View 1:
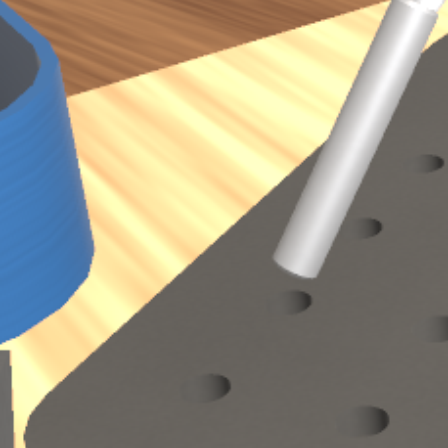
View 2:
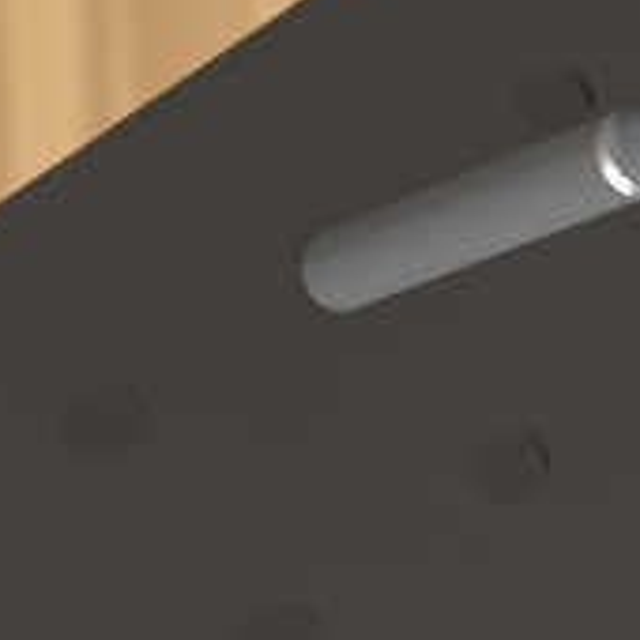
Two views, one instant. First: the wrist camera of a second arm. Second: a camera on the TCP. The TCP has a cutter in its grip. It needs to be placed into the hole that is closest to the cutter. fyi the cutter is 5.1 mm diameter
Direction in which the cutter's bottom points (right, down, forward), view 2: [-0.70, 0.24, 0.67]

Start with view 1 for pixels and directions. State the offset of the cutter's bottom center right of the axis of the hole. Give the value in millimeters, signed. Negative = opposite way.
0.9

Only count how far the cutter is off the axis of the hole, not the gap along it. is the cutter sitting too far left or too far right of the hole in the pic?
too far right
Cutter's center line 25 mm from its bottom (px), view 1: (393, 55)
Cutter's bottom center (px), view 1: (292, 270)
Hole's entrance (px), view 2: (335, 253)
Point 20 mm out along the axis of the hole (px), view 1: (265, 135)

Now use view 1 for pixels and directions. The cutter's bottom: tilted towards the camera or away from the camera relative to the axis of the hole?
Towards

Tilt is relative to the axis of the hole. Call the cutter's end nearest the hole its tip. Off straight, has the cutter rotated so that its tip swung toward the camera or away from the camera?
Toward the camera
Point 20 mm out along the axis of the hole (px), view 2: (332, 151)
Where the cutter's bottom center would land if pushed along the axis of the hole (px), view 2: (333, 297)
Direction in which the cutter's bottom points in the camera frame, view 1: [-0.40, 0.88, 0.25]
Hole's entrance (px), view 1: (288, 302)
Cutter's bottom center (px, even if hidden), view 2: (333, 273)
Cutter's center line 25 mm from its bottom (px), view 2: (574, 176)

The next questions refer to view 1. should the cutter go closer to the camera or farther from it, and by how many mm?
farther from the camera, 2.8 mm
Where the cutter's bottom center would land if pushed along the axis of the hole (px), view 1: (298, 314)

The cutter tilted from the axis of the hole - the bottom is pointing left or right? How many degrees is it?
Left, 31 degrees
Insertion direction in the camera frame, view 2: [-0.21, 0.32, 0.92]
